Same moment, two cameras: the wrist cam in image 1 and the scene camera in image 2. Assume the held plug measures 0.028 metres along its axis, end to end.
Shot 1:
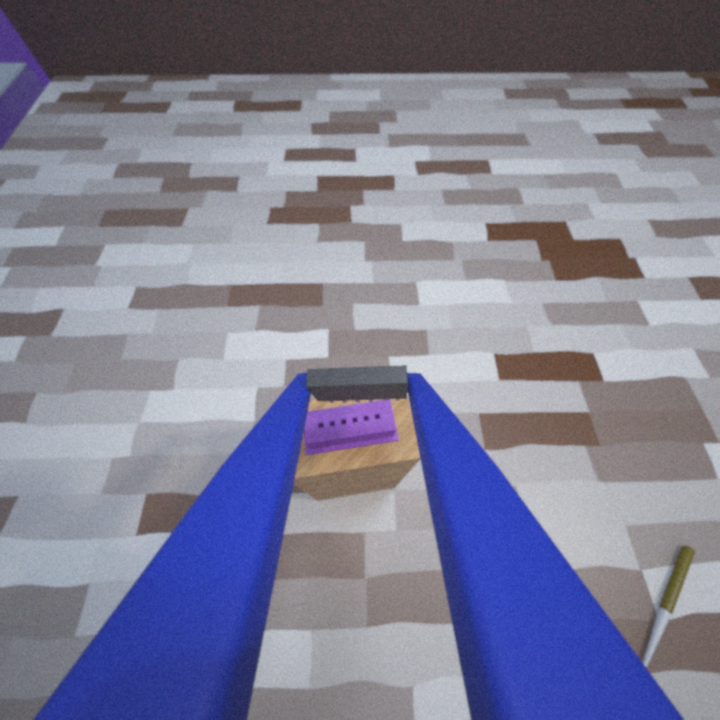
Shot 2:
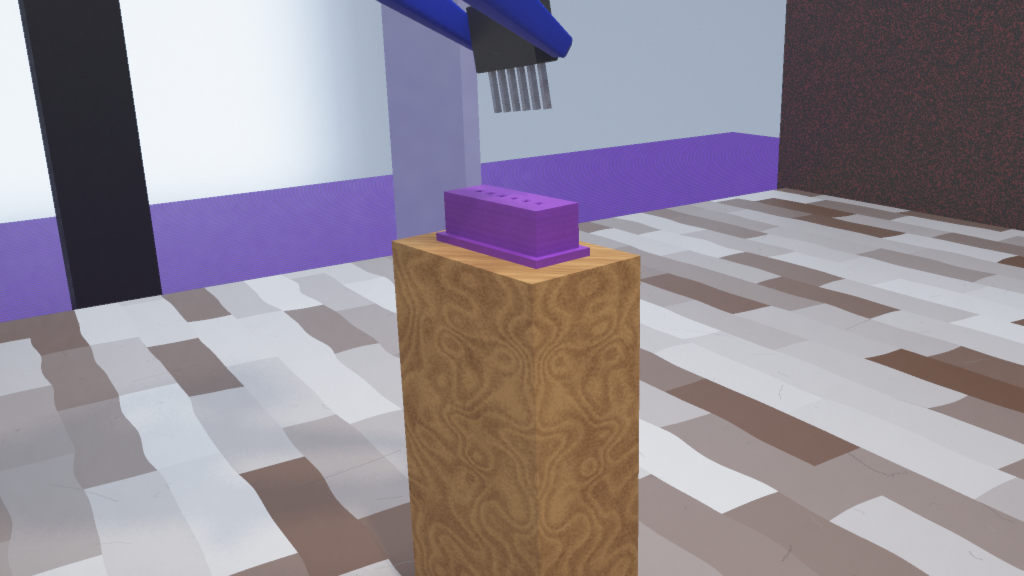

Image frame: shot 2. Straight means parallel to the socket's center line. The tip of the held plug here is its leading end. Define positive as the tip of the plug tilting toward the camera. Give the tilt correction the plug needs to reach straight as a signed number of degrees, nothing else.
-3

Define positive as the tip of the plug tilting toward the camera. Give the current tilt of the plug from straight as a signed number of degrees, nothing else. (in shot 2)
3

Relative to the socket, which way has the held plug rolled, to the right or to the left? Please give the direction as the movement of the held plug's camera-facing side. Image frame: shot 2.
Left

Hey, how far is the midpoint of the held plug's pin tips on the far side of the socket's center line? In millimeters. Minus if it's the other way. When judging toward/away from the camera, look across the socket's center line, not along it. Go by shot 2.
-4.9

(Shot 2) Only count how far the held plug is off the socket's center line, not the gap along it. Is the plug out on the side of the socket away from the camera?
No

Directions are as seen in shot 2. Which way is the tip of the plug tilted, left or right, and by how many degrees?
Right, 7 degrees
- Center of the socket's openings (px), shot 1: (349, 420)
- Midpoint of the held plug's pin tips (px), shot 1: (364, 400)
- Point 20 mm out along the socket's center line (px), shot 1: (348, 406)
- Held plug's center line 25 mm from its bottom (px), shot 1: (357, 379)
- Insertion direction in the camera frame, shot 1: [-0.01, 0.45, 0.89]
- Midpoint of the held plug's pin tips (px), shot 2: (521, 110)
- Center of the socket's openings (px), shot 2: (508, 196)
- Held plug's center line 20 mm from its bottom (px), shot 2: (509, 31)
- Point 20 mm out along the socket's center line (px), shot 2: (505, 121)
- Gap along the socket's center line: 23.2 mm
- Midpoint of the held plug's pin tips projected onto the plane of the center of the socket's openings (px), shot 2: (524, 199)
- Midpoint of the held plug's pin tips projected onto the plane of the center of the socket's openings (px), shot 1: (363, 417)
